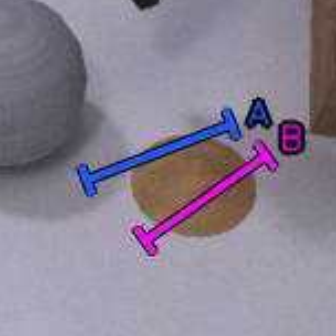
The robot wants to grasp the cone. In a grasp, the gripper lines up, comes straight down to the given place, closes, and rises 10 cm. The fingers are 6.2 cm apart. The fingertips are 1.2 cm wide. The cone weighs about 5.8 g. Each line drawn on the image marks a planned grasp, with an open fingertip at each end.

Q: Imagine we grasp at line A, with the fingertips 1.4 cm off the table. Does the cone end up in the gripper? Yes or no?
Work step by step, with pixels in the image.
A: Open fingertips: (86, 180) and (231, 124)
Way in: clear.
Between the pads: nothing. They close 0.2 cm short of it.
Answer: No
